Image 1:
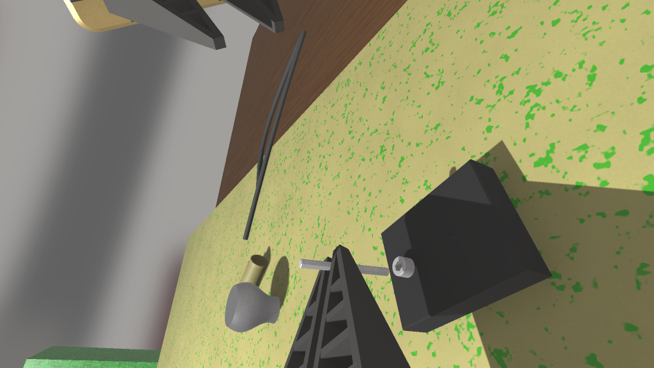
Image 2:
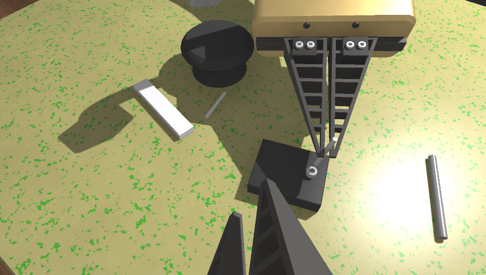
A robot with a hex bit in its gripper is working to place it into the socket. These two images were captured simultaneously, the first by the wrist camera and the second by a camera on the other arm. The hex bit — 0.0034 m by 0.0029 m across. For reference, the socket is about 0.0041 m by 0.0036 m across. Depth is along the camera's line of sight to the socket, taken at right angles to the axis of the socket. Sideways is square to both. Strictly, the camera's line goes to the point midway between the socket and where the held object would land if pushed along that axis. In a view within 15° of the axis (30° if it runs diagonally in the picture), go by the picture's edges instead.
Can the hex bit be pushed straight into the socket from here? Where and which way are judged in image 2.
Not yet. Swing the hex bit's rear end 8° to the left, pivoting on its tip. Roll it 5° anticlockwise, as seen from its rear end. Shift the hex bit 0.0006 m to the left and 0.0030 m nearer to the camera. Then push it straight in.
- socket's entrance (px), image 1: (398,265)
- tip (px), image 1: (387,271)
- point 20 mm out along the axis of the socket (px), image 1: (356,257)
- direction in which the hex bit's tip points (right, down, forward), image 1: [0.93, 0.17, 0.33]
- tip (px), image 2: (315,164)
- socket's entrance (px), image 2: (312,170)
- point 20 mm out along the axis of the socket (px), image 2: (317,156)
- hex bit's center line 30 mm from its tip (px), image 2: (331,143)
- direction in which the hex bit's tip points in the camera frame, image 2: [-0.14, 0.53, 0.84]
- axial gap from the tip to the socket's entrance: 0.0054 m
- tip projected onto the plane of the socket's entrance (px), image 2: (314,167)
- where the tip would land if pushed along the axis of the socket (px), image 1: (398,273)
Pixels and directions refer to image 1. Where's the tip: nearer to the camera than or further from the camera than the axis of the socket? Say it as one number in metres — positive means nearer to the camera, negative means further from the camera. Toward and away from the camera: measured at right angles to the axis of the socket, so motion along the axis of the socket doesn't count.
+0.0007
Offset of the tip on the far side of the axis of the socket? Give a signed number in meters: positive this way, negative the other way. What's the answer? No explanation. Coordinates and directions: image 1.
-0.0007
